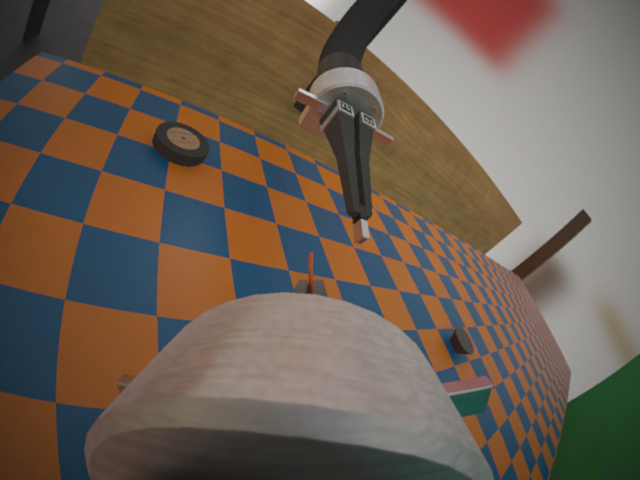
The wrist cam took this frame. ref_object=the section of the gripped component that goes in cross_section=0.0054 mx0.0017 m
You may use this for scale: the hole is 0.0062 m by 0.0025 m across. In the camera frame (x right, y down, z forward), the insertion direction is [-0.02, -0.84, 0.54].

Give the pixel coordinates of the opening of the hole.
(362, 241)
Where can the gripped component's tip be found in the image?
(310, 253)
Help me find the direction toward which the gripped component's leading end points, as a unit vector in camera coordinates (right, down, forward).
[-0.01, -0.90, 0.44]
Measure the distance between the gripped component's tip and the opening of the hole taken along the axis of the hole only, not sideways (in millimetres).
7.0 mm
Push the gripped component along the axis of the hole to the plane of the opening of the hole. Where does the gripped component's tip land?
(310, 244)
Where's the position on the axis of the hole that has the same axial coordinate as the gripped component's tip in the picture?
(362, 250)
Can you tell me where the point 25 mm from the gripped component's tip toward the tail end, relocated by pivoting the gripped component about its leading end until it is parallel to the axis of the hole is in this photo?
(310, 288)
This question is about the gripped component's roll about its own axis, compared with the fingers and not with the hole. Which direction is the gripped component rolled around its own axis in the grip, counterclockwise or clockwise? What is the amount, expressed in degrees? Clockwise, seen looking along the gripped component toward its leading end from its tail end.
Unclear from this view: probably between 60.0° clockwise and 6.0° clockwise. I'd look again from closer, or from another side.
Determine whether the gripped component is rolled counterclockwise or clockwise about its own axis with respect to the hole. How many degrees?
Hard to tell from this view: probably between 5.0° counterclockwise and 59.0° counterclockwise. I'd look again from closer, or from another side.
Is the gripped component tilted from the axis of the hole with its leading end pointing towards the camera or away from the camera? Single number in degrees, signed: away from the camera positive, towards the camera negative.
-6.1
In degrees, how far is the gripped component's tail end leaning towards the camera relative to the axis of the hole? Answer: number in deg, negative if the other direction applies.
-6.1
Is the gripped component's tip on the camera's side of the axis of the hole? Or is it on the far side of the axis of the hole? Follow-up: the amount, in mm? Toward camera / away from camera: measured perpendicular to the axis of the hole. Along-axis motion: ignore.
far side, 1.0 mm
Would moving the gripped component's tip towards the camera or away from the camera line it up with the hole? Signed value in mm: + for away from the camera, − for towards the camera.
-1.0
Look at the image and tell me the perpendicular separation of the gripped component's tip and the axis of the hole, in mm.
34.6 mm
